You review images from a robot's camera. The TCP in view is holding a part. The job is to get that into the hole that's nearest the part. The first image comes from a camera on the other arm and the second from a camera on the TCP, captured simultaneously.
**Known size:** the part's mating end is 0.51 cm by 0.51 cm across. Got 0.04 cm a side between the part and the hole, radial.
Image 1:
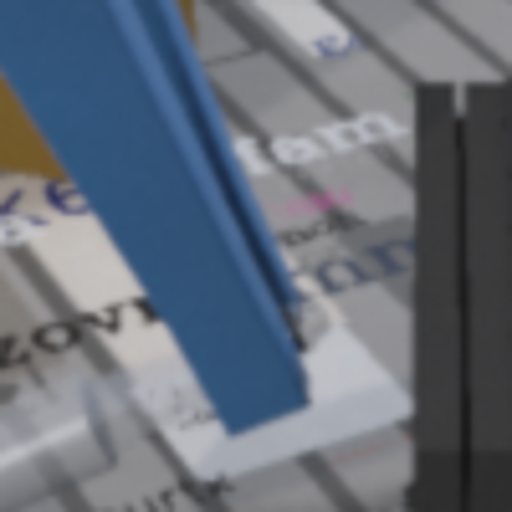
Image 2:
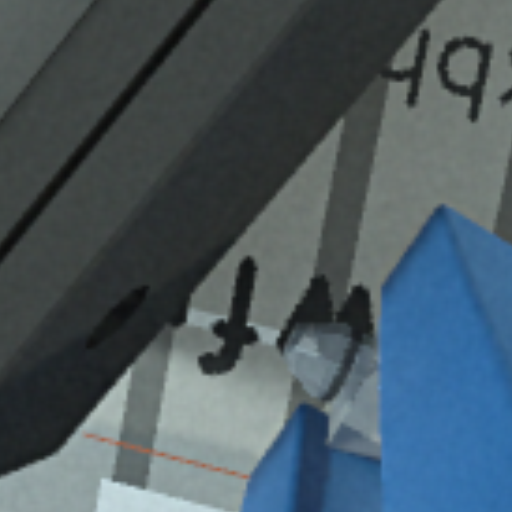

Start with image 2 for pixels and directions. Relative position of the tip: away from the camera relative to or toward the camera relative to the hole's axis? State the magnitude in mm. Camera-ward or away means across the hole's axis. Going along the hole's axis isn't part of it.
0.6 mm away
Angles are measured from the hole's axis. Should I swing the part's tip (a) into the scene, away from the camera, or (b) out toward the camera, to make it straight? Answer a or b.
a
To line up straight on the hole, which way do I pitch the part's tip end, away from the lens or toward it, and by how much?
Away from the lens, 15.6°
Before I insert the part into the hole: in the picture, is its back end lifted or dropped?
Lifted
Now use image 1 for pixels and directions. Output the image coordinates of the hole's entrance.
[414, 265]
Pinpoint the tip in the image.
[327, 316]
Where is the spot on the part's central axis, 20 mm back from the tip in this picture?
[162, 390]
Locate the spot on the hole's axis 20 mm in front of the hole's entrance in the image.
[234, 263]
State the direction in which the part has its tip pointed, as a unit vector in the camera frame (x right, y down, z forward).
[0.91, -0.40, -0.07]
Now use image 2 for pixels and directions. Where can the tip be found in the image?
[289, 341]
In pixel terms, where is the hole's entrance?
[117, 317]
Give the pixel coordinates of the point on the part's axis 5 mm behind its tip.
[354, 371]
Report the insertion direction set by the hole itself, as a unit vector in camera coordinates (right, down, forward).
[-0.73, -0.68, 0.02]
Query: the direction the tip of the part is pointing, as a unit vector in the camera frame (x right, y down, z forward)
[-0.88, -0.41, -0.26]
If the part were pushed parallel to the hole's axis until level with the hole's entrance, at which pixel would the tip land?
[187, 247]
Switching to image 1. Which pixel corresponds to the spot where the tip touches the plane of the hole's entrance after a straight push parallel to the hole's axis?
[413, 317]
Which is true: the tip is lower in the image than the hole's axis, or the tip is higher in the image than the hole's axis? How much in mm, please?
5.7 mm lower
